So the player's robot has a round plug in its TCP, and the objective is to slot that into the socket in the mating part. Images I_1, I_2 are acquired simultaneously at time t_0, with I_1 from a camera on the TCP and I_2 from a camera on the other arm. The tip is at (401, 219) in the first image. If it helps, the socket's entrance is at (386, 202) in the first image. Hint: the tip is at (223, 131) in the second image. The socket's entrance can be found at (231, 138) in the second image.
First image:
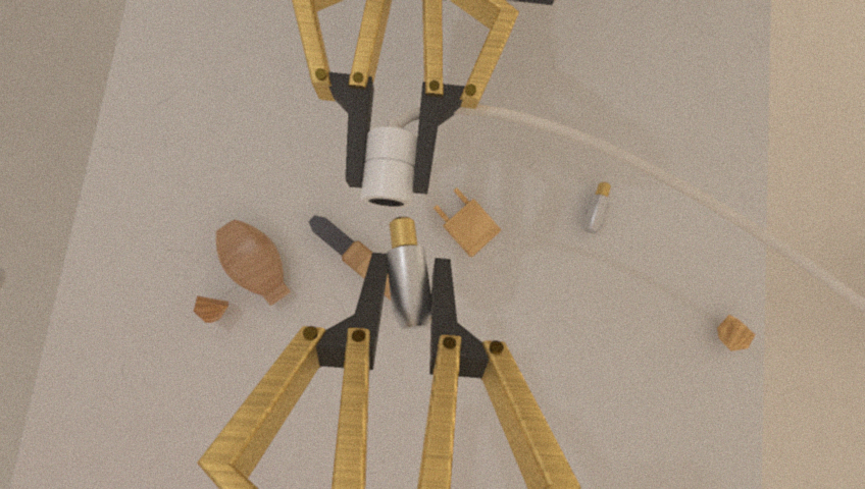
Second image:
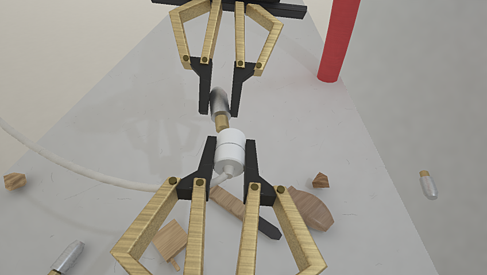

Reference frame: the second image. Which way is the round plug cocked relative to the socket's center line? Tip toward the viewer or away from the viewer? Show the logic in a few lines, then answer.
Tip at (223, 131)
30 mm back along its center line: (219, 102)
If it were straight, that would be at (226, 108)
The difference has a component of 5.1 px toward the viewer
At about 0.96 px/mm, that's 5.1 / 0.96 = 5.3 mm
Its back end leans asin(5.3 / 30) = 10° that way, so its tip points away from the viewer
Final answer: away
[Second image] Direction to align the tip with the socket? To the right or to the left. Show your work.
Tip at (223, 131), socket at (231, 138)
Gap along the axis ≈ 6.6 mm
Pushed straight in, it lands at (222, 137)
Its miss has a component of 9.3 px to the left
Scale that way ≈ 1.34 px/mm
Offset = 9.3 / 1.34 = 6.9 mm
Final answer: right
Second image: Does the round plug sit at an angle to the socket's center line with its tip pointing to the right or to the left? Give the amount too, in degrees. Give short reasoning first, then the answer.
Tip at (223, 131)
30 mm back along its center line: (219, 102)
If it were straight, that would be at (226, 108)
The difference has a component of 7.5 px to the left
At about 1.18 px/mm, that's 7.5 / 1.18 = 6.4 mm
Its back end leans asin(6.4 / 30) = 12° that way, so its tip points to the right
Final answer: right, 12 degrees
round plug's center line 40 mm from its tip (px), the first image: (413, 316)
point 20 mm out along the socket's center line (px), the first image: (381, 250)
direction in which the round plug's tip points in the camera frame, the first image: [-0.13, -0.95, 0.28]
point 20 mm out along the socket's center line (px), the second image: (233, 121)
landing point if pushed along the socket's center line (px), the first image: (402, 204)
